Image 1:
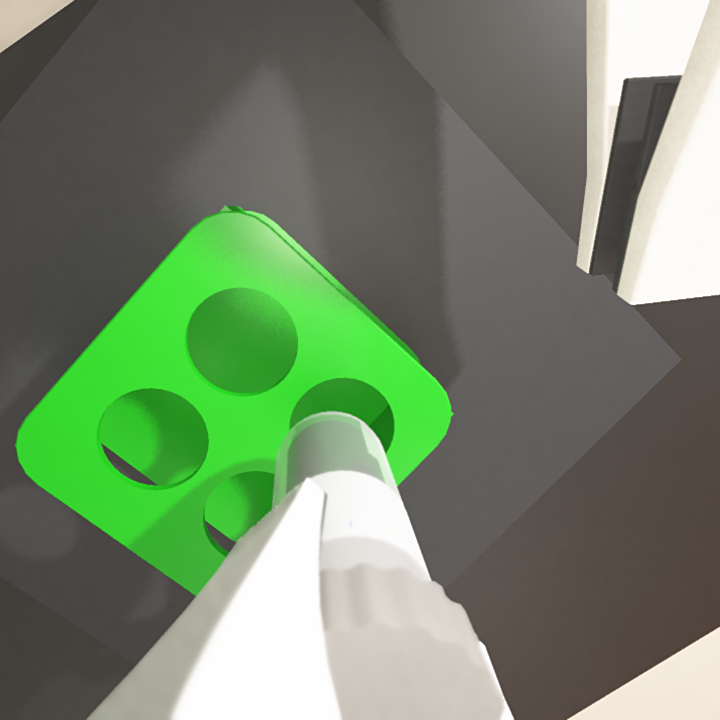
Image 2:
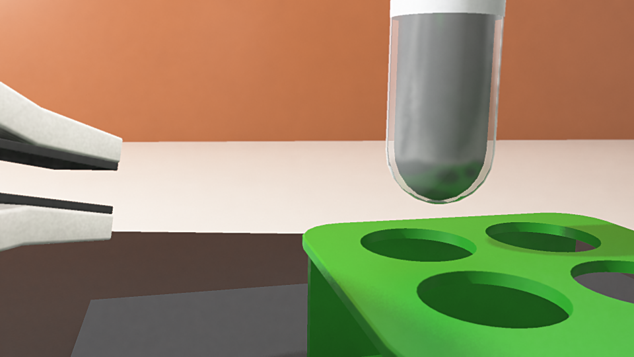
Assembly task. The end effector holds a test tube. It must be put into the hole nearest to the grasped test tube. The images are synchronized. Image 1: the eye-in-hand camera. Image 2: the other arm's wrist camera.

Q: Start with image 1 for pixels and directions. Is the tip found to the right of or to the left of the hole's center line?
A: left

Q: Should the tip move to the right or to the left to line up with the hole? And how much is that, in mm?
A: 4 mm right

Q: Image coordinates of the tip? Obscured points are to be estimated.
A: (328, 445)

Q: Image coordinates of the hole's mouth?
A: (342, 428)

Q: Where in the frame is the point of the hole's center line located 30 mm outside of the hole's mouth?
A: (353, 481)

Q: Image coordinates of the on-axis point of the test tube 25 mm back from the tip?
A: (334, 495)

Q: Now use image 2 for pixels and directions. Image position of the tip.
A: (436, 202)

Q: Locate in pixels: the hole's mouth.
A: (417, 243)

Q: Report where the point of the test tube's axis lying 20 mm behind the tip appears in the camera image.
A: (441, 112)

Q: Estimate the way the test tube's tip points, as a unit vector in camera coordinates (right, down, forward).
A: [-0.02, 0.98, 0.18]

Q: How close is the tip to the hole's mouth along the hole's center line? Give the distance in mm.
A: 10 mm

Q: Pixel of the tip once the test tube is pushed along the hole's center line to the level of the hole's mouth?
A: (434, 246)

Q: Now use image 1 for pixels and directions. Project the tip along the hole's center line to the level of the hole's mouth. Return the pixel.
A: (326, 430)

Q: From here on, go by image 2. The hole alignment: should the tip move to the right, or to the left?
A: left

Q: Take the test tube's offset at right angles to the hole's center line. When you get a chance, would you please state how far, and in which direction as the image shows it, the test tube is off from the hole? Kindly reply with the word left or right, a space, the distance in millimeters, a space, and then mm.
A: right 4 mm
